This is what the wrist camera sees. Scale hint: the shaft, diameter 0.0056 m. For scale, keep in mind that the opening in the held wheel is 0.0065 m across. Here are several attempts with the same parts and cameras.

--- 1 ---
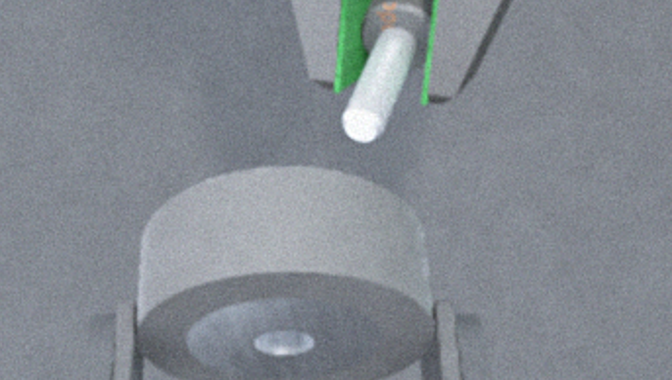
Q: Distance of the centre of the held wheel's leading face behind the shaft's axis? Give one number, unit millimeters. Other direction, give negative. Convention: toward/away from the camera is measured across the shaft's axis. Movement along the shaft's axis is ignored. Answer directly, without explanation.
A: -2.7
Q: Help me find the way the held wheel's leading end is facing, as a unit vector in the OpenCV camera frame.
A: [0.00, -0.89, 0.46]

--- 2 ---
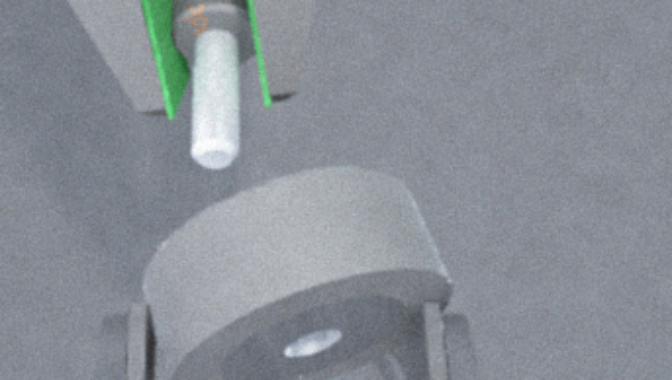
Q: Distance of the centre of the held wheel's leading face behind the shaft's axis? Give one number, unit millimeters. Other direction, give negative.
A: 1.3
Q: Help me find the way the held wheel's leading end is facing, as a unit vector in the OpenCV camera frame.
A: [-0.30, -0.87, 0.38]

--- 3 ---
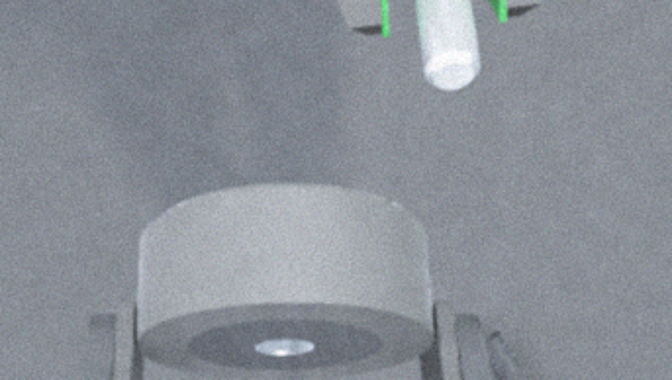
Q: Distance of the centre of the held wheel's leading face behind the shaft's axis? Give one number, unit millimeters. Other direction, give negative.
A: 13.9
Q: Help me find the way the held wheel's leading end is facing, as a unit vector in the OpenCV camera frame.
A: [-0.01, -0.95, 0.31]

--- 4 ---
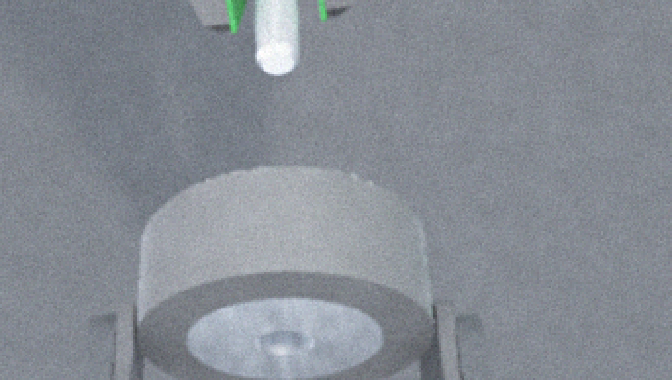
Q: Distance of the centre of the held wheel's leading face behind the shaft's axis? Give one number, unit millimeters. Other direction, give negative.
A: 0.0
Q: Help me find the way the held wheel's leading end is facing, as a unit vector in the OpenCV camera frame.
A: [0.00, -0.89, 0.46]

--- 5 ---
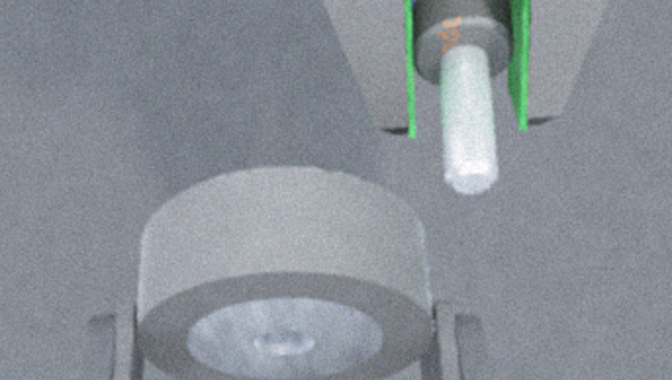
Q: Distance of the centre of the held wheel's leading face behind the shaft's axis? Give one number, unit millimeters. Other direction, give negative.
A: 5.6
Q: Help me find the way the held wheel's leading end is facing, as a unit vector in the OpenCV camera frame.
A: [0.00, -0.89, 0.46]

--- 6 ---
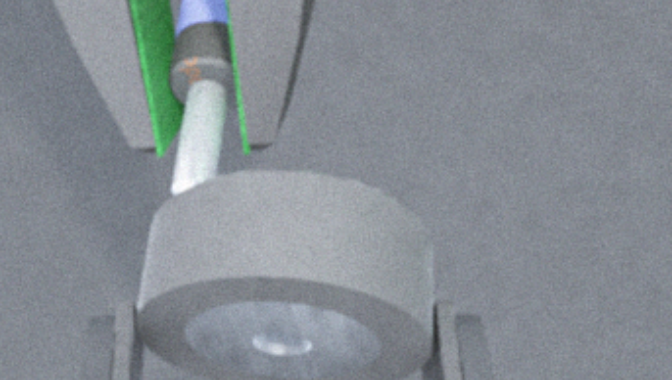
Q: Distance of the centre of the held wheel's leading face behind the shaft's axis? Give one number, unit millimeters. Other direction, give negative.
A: -11.1
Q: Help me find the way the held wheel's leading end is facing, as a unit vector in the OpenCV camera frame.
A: [0.10, -0.90, 0.43]

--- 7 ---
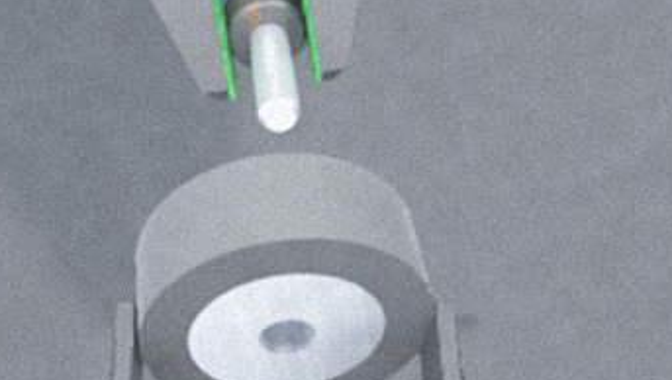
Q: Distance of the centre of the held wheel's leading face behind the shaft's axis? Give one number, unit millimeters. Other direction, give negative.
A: 0.2
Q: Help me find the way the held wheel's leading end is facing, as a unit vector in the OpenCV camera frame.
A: [-0.09, -0.79, 0.61]
